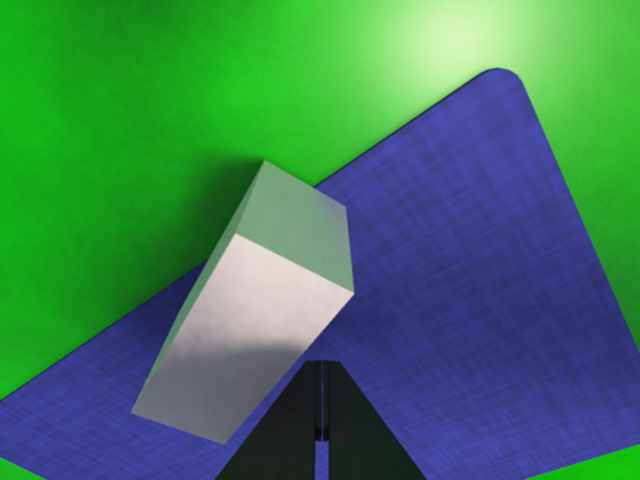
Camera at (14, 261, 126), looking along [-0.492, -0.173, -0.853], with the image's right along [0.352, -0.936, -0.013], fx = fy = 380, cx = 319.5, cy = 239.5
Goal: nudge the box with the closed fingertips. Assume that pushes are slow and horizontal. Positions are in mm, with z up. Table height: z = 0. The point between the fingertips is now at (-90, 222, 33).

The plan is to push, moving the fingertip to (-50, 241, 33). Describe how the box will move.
It slides, and turns counterclockwise by about 20° (seen from above).
